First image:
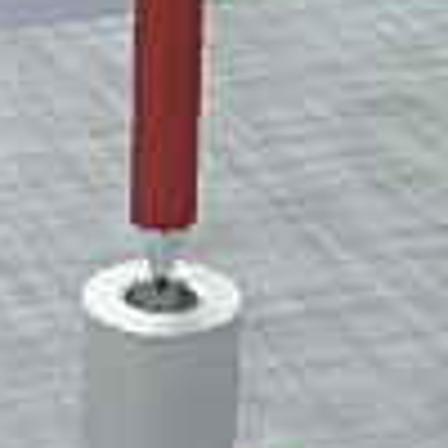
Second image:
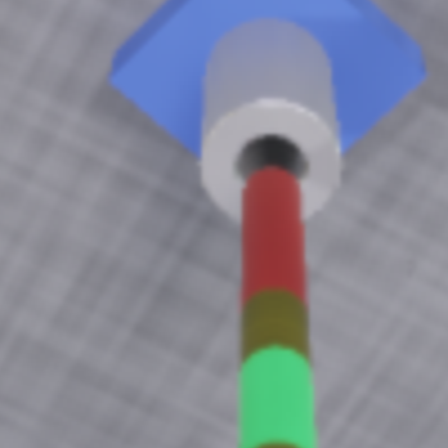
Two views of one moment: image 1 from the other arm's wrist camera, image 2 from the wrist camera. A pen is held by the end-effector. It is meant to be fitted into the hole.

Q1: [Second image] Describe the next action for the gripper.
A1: It's lined up and straight, so guide it straight in.
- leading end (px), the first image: (160, 292)
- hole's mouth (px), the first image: (162, 294)
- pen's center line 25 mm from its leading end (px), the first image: (166, 82)
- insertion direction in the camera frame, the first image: [-0.02, 0.88, 0.48]
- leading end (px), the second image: (271, 166)
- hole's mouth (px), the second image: (271, 167)
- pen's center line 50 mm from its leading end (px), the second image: (275, 355)
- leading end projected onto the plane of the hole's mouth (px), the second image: (271, 165)
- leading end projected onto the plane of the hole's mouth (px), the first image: (160, 293)
